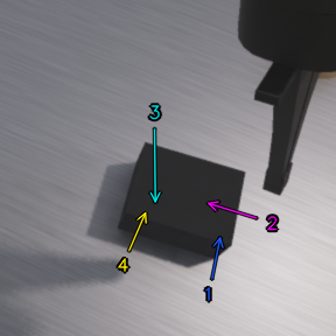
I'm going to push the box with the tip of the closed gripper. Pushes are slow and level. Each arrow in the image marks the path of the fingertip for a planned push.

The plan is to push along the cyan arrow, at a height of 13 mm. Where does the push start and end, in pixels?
From (154, 128) to (155, 201)

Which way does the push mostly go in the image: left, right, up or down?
down

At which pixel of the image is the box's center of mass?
(180, 200)

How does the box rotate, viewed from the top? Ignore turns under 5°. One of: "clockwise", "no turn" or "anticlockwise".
anticlockwise
